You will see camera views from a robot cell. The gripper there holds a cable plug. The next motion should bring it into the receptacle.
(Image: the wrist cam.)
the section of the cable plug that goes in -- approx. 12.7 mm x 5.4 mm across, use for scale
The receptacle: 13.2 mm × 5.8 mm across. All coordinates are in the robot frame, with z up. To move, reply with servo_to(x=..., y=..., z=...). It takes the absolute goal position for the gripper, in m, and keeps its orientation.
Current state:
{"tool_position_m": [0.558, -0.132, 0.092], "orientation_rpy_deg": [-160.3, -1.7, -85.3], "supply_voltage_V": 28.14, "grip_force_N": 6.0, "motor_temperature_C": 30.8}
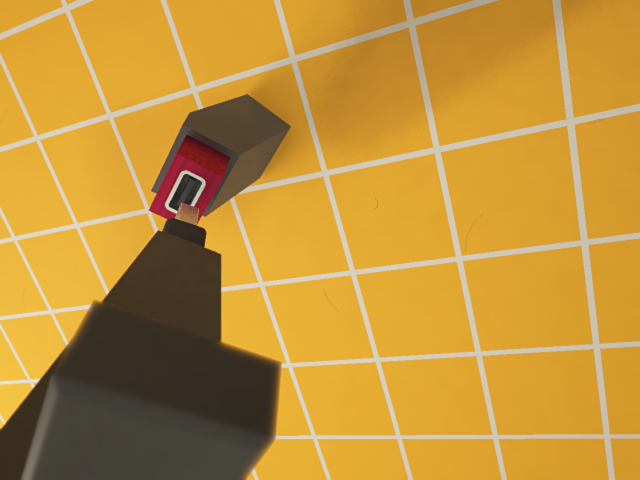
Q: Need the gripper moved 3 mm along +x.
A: servo_to(x=0.561, y=-0.132, z=0.092)
